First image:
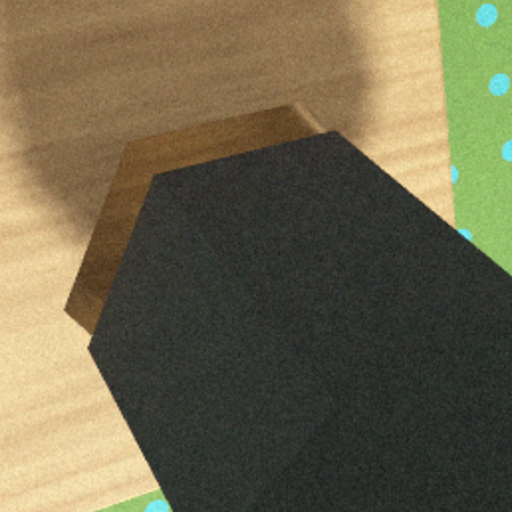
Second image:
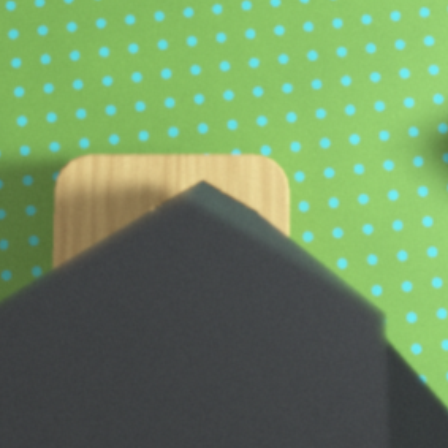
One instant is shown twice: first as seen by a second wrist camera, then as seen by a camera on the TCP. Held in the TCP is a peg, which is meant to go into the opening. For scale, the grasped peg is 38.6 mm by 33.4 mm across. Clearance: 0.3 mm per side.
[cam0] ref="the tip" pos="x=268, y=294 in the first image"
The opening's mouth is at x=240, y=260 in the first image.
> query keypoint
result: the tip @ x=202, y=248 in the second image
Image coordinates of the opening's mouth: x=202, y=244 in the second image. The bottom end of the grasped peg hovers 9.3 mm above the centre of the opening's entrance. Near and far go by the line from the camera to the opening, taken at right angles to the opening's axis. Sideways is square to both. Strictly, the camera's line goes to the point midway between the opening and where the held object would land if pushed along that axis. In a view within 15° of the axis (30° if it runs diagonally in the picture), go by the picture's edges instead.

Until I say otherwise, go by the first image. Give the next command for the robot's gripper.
It's lined up and straight, so push it straight in.
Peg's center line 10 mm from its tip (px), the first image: x=302, y=335
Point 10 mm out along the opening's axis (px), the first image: x=270, y=297
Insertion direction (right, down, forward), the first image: [-0.50, -0.35, 0.80]
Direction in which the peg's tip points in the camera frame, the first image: [-0.50, -0.35, 0.79]
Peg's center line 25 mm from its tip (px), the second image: x=200, y=262
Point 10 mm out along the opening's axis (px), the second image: x=202, y=248
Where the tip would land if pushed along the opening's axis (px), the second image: x=202, y=244
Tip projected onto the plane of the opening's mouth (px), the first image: x=240, y=260
